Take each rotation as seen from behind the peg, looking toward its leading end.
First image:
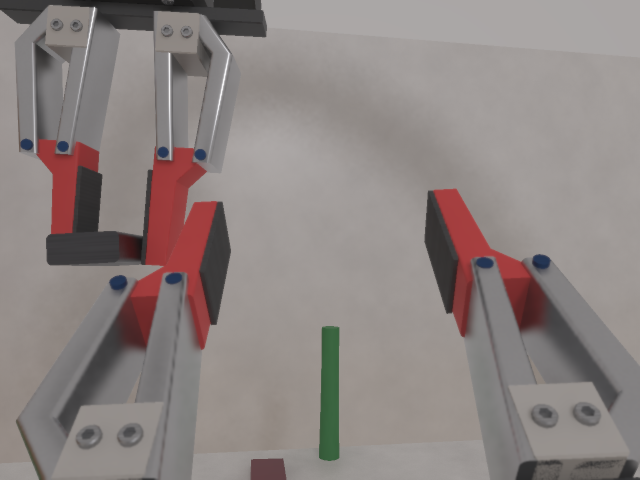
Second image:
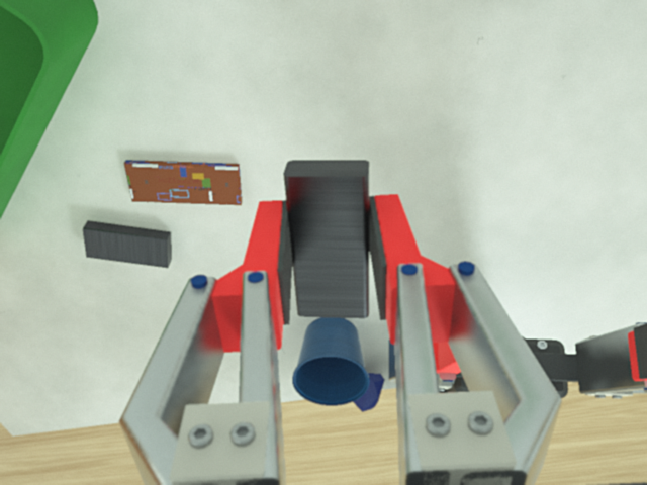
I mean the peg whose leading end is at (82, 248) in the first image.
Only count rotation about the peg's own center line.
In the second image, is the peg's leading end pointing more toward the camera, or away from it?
away

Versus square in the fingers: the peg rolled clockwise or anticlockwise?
clockwise

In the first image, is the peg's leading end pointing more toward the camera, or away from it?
toward
